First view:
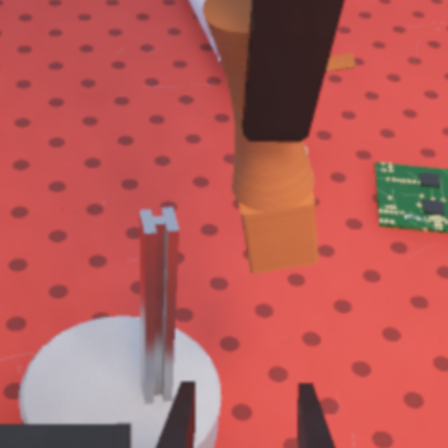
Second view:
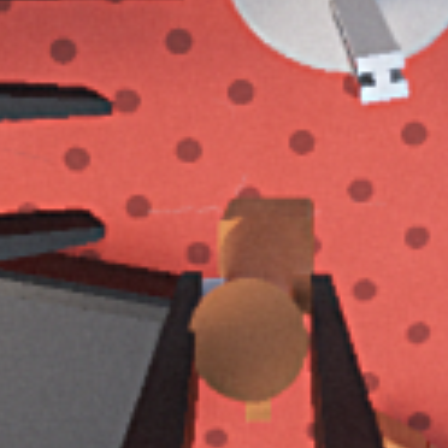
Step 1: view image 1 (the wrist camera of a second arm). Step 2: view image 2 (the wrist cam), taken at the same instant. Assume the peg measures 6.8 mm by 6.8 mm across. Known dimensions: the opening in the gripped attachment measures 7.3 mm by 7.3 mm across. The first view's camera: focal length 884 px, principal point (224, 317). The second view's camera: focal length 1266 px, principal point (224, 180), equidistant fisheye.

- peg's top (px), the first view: (159, 220)
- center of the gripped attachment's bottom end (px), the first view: (279, 244)
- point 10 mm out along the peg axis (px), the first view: (159, 180)
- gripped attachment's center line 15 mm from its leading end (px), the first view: (273, 185)
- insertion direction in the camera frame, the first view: [-0.07, 0.67, 0.74]
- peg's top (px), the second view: (382, 77)
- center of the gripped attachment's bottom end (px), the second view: (272, 238)
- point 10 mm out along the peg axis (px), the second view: (391, 98)
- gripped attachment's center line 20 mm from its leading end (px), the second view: (264, 272)
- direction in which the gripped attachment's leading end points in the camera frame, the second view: [0.09, -0.17, 0.98]
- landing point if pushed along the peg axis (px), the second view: (269, 213)
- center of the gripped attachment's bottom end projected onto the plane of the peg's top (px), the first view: (274, 279)
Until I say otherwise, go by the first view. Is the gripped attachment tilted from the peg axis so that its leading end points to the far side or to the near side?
far side
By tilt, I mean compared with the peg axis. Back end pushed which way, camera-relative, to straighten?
Away from the camera.
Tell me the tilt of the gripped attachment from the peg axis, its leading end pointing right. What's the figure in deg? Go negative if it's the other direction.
11
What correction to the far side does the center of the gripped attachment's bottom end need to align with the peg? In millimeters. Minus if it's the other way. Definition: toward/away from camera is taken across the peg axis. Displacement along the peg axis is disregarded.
13.8
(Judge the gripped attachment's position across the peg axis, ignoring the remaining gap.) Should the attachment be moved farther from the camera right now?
Yes
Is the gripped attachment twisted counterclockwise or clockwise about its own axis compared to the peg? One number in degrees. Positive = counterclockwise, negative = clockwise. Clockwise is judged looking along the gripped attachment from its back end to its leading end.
-7
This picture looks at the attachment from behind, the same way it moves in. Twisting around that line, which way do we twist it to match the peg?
Counterclockwise.
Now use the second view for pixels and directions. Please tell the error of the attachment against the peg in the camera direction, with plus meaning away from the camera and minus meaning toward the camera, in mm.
+16.8 mm
